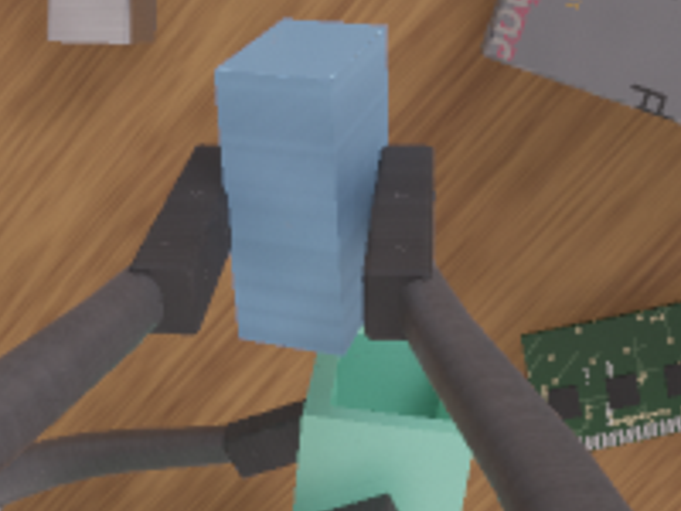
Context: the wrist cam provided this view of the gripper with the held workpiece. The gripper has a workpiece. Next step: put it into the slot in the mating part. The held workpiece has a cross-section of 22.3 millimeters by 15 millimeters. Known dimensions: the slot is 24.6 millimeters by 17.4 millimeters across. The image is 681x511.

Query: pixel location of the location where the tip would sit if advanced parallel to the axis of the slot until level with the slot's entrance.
x=310, y=387
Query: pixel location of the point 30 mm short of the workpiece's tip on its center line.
x=307, y=108
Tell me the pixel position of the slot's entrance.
x=393, y=373
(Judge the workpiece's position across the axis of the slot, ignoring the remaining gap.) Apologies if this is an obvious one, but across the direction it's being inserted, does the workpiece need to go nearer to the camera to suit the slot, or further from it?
further
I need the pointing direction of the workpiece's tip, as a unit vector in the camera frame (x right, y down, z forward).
[0.01, 0.95, 0.30]
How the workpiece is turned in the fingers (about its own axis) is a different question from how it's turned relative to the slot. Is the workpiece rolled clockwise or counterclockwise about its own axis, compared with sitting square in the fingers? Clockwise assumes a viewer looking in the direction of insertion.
clockwise
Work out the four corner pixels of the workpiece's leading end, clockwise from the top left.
x=297, y=261, x=391, y=274, x=344, y=356, x=239, y=338
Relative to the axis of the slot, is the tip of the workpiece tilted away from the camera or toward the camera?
away
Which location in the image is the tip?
x=319, y=305
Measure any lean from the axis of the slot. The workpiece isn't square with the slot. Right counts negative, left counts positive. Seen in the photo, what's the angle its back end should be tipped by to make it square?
-8.0°
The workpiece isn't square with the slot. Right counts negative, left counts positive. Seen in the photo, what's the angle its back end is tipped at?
8.0°
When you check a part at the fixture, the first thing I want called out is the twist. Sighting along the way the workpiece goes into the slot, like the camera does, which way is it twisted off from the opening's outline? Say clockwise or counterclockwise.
clockwise
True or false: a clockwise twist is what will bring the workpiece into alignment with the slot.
False
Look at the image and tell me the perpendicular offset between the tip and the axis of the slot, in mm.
14.3 mm
